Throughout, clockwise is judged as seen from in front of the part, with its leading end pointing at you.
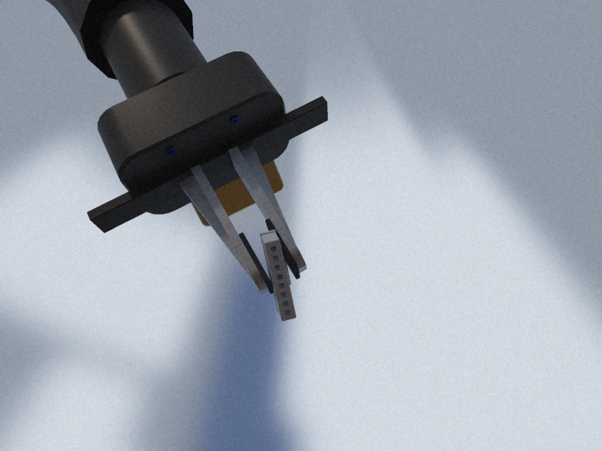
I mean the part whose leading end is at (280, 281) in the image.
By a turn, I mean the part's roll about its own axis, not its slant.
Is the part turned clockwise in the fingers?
Yes
